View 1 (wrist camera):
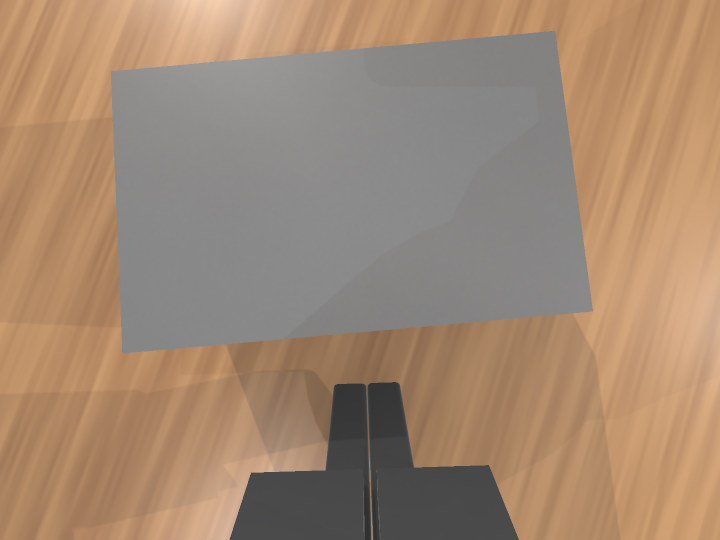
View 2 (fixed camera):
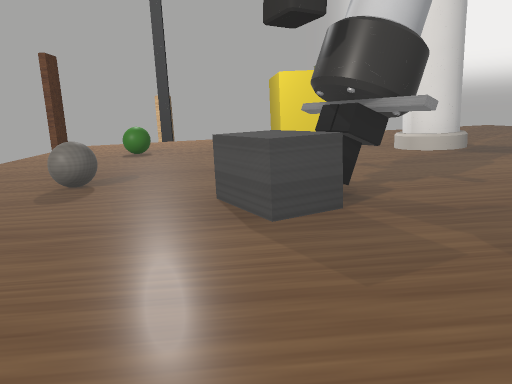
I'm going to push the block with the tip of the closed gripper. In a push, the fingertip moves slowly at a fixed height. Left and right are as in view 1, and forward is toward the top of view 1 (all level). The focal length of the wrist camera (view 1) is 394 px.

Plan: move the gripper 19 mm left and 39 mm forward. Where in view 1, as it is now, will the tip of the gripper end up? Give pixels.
(294, 255)

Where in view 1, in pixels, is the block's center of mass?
(349, 216)

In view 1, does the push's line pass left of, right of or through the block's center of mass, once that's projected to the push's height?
Left of it

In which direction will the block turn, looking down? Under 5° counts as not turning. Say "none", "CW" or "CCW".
CW
